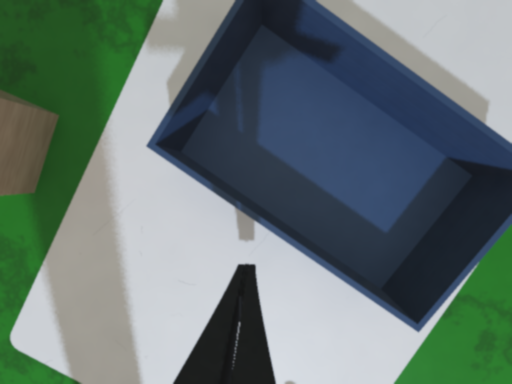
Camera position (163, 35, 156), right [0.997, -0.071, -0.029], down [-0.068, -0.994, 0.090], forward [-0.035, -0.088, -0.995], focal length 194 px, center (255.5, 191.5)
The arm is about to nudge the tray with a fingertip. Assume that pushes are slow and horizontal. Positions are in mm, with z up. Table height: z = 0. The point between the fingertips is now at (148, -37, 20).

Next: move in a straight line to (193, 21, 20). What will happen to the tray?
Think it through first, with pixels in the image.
The push goes from (246, 273) to (306, 190).
In the image, it goes mostly up.
The center of mass is at (328, 162).
The push's line passes through the center of mass.
Pushing up, through the center of mass, slides it with almost no turn.
Answer: It slides along with almost no turn.

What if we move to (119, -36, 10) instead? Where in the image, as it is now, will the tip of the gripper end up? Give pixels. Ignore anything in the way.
(212, 268)

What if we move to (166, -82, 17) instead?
(275, 327)

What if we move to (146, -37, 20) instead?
(244, 273)

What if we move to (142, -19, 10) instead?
(239, 245)
